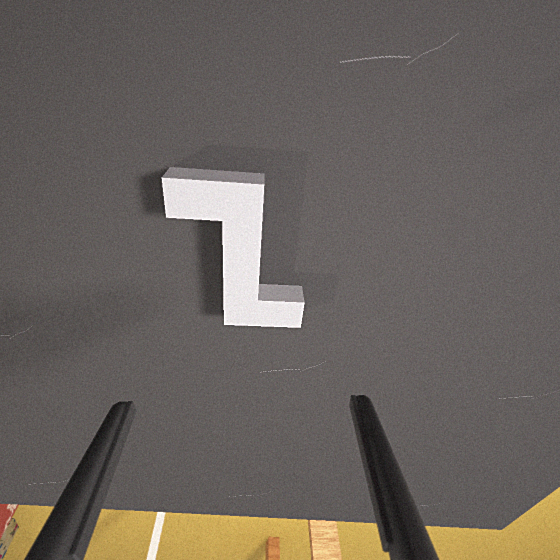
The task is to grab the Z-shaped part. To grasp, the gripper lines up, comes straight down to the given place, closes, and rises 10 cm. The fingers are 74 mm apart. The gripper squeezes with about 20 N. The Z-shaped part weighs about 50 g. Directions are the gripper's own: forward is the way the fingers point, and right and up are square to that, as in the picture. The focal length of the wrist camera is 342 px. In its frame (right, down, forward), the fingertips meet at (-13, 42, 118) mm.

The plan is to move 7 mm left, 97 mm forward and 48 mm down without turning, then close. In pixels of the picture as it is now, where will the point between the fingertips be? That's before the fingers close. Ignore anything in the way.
(245, 322)

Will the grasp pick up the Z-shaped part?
No

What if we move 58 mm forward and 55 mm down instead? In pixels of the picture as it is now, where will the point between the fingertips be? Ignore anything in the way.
(254, 375)

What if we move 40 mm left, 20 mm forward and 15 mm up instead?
(135, 332)

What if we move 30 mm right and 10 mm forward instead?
(324, 377)

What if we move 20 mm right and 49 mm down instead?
(296, 472)

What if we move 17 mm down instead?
(246, 431)

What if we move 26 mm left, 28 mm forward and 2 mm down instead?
(184, 349)

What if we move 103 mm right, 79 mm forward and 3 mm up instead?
(443, 269)
